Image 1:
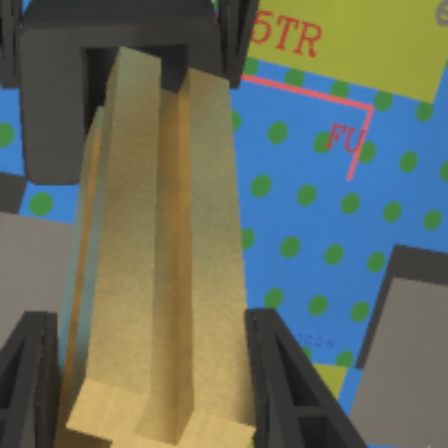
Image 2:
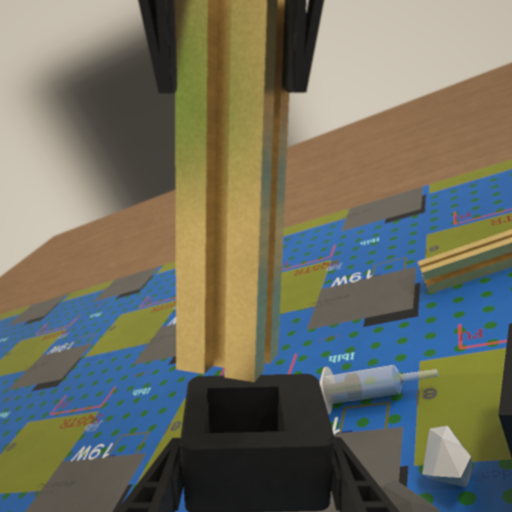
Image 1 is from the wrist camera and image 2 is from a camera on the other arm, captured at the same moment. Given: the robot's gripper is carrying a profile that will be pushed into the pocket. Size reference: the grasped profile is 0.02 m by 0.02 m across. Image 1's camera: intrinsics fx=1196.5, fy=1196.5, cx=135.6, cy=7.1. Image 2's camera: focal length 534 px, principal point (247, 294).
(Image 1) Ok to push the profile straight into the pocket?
No. Swing the profile's back end 2° right and 9° closer to the camera, pivoting on its tip. Roll it 21° counterclockwise, as seen from its back end. Shift the profile 4 mm left and 3 mm farther from the camera. Then guide it straight in.
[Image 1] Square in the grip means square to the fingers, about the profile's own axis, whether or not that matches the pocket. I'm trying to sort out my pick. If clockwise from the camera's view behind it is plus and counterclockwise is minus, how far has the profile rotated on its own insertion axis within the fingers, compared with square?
20°
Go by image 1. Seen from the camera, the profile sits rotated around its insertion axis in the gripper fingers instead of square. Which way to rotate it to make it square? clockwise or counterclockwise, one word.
counterclockwise
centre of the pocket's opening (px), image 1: (136, 97)
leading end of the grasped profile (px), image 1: (156, 110)
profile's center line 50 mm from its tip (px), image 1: (149, 282)
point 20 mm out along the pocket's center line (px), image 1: (137, 134)
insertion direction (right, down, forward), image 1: [0.00, -0.25, 0.97]
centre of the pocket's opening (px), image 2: (243, 408)
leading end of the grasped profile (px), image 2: (229, 361)
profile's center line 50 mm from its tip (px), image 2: (233, 159)
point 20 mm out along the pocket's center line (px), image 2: (243, 343)
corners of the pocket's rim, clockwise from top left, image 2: (207, 388), (278, 386), (285, 431), (204, 433)
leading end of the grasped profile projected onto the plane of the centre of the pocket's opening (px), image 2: (230, 415)
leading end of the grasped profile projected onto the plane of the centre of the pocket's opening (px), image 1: (154, 81)
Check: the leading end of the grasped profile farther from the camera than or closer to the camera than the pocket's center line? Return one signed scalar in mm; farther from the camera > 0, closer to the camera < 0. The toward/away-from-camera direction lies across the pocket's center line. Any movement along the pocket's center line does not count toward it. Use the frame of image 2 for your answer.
-3
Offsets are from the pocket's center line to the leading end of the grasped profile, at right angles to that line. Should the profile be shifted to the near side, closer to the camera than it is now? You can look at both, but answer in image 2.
No
